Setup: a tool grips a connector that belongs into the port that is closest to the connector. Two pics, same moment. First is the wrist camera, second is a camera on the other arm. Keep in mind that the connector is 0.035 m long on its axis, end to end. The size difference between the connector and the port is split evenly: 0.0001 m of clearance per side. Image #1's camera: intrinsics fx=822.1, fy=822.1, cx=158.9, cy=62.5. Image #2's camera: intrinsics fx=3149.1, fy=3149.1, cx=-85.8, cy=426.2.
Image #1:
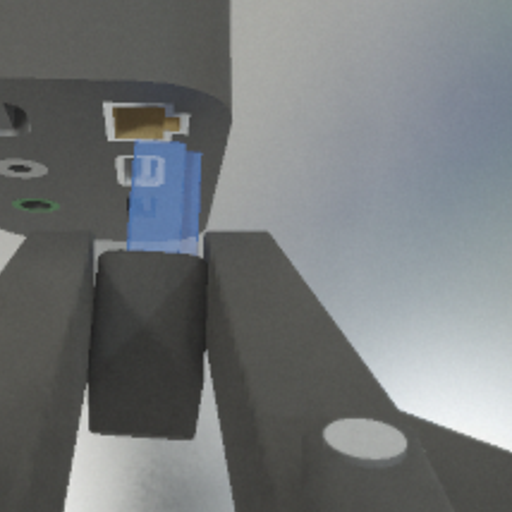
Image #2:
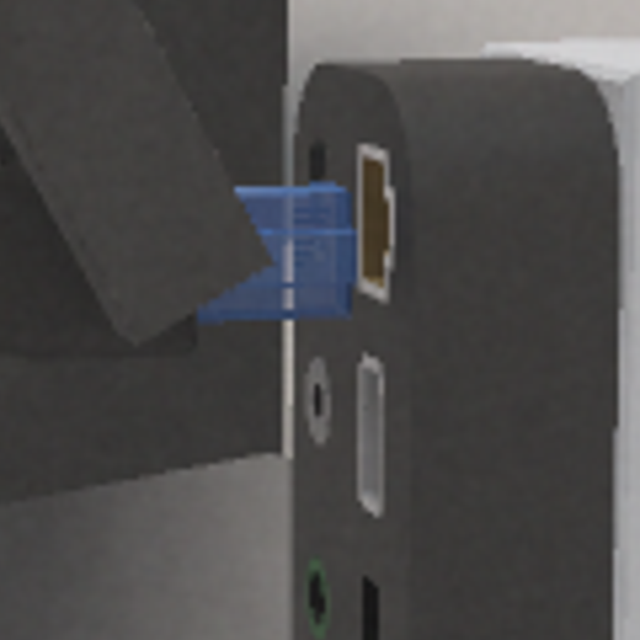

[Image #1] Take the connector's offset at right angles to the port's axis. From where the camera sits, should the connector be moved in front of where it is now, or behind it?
in front
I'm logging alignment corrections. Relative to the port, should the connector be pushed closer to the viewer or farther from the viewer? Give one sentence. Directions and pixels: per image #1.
It should be pushed closer to the viewer.
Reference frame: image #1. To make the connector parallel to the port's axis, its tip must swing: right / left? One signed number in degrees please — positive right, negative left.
-2.3
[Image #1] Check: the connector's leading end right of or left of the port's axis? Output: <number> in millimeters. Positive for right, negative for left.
3.0
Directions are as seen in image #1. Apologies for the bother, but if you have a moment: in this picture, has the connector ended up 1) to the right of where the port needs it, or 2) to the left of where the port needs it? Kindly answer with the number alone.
1
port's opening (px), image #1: (138, 123)
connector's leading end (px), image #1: (160, 155)
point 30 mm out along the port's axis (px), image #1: (130, 357)
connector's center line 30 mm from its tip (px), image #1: (144, 392)
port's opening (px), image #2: (373, 221)
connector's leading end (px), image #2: (344, 250)
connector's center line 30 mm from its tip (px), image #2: (25, 260)
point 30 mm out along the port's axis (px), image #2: (60, 232)
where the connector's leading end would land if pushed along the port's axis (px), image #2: (382, 248)
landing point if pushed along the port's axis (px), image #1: (160, 129)
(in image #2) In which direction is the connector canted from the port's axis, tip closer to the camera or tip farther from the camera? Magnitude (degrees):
closer, 2.3°
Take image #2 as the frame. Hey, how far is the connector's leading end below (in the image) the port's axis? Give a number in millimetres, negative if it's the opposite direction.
2.6
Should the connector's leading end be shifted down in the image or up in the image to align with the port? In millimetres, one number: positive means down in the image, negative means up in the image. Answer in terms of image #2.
-2.6
